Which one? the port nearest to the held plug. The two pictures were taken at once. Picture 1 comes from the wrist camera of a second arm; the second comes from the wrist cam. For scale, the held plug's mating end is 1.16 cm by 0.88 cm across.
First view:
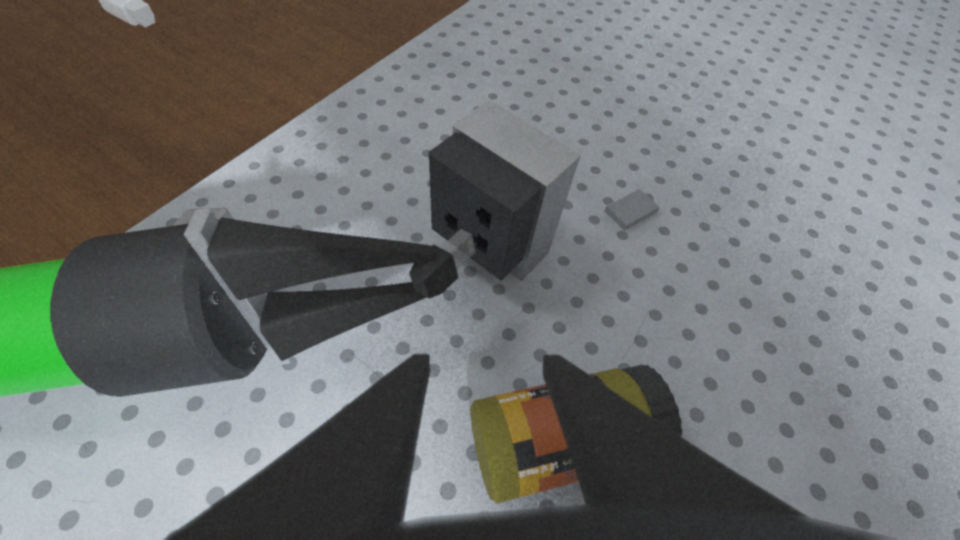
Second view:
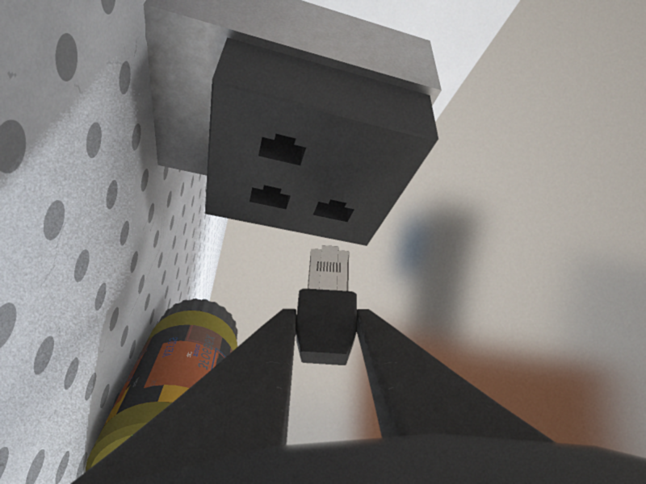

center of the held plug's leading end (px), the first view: [468, 240]
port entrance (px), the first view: [485, 218]
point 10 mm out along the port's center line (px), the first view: [471, 230]
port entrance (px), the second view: [333, 212]
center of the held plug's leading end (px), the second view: [329, 255]
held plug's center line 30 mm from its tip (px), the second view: [324, 350]
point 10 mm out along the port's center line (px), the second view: [332, 236]
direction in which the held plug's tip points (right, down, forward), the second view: [0.06, -0.82, 0.57]
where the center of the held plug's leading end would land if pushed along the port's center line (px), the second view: [330, 217]
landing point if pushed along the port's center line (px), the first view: [489, 221]
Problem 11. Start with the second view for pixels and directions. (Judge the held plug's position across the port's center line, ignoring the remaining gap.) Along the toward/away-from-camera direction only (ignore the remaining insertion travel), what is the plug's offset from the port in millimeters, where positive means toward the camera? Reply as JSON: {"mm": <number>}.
{"mm": -3}
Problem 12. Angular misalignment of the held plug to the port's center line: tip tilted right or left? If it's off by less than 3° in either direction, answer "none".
none
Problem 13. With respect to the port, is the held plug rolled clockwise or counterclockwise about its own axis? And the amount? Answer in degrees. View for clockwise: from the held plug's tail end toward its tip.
counterclockwise, 14°
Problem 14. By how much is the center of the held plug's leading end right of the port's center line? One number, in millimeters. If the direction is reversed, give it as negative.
-1
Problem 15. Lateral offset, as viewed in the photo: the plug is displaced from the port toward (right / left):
Left
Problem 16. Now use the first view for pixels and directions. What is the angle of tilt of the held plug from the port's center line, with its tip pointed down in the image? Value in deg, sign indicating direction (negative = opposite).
-1
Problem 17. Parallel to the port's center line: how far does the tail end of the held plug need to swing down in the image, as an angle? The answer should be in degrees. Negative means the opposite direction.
-1
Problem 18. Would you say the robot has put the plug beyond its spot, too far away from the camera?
No
